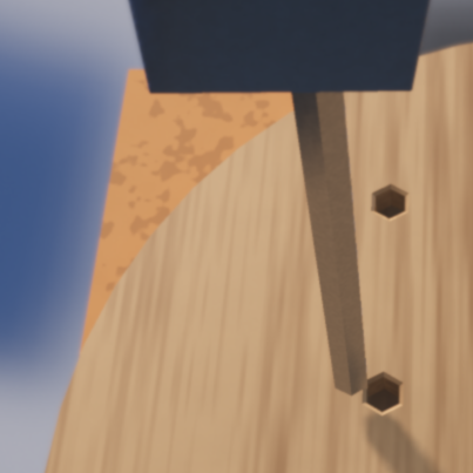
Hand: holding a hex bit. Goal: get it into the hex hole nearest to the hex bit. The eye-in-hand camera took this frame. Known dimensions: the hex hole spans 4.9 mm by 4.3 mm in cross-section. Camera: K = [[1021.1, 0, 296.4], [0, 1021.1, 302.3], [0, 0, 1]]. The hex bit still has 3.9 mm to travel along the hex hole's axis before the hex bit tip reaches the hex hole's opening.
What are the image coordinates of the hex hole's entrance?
(382, 393)

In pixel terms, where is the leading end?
(351, 379)

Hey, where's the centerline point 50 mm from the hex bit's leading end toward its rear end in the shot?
(321, 119)

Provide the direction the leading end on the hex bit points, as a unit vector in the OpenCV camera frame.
[0.09, 0.49, 0.86]

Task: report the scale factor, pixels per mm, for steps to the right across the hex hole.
7.9

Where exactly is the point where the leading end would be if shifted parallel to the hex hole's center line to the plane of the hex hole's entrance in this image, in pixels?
(352, 390)

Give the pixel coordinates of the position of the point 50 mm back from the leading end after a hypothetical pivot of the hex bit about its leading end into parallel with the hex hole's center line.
(316, 160)

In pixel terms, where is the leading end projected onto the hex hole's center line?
(381, 382)

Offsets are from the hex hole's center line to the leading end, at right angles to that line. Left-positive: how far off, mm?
3.8 mm

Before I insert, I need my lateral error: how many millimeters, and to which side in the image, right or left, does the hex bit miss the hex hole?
3.8 mm, left

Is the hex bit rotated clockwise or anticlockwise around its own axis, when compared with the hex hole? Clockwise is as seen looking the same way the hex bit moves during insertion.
anticlockwise

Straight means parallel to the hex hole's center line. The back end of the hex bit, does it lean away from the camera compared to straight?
Yes

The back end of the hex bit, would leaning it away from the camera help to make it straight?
No

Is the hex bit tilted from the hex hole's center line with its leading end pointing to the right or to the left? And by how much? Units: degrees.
left, 1°

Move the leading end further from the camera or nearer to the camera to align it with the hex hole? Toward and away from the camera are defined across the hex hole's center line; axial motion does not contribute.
nearer

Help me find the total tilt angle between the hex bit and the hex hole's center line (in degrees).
5°
